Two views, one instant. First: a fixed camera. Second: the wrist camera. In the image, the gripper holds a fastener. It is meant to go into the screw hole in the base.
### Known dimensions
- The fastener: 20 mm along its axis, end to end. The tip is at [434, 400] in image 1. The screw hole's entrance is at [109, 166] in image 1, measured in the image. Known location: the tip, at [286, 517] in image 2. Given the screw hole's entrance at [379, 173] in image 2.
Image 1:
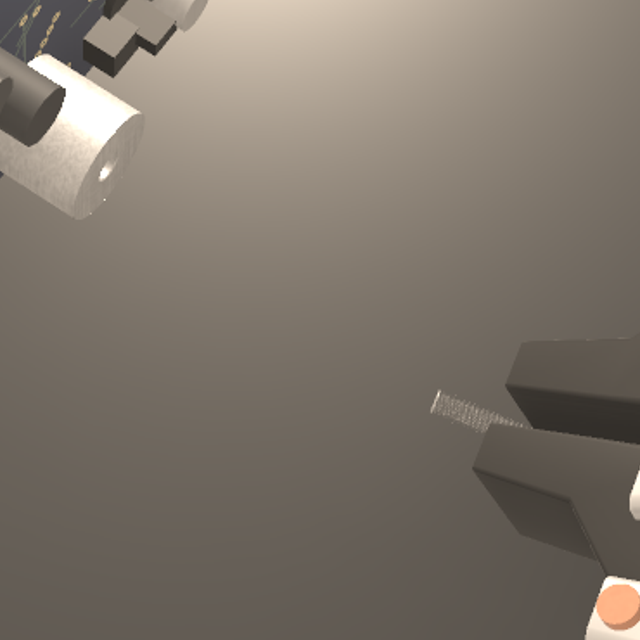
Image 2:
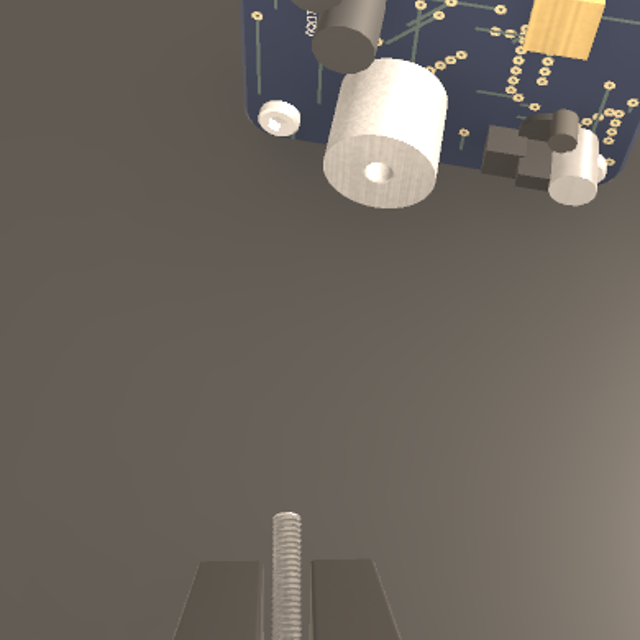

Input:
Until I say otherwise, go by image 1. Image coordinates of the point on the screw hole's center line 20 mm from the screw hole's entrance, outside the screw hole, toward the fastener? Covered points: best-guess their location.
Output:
[250, 256]

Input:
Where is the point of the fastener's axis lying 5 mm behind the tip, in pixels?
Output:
[475, 417]

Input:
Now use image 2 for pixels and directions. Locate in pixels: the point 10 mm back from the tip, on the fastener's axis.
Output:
[286, 614]

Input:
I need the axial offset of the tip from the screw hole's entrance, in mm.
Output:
47 mm

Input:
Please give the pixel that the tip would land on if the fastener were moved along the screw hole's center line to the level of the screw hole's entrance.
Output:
[359, 172]

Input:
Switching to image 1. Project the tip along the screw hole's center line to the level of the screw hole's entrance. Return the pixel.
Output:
[96, 184]

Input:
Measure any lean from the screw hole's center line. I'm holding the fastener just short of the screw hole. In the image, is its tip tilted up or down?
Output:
Down

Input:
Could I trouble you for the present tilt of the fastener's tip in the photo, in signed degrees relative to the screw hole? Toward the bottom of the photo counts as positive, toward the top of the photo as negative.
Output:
+10°

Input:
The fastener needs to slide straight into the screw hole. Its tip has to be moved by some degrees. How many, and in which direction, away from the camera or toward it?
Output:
5 degrees, away from the camera.

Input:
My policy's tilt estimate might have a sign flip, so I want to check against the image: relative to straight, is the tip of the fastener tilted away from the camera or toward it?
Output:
The tip is tilted toward the camera.
